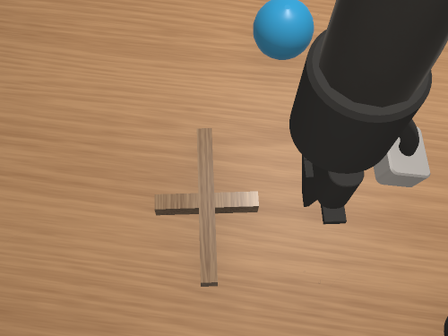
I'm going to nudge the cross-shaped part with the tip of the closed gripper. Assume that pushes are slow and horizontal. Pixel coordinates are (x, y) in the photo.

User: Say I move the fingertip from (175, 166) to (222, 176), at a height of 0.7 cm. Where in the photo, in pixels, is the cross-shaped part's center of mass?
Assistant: (206, 203)

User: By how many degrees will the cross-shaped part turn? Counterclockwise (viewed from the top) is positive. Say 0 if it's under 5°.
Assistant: -20
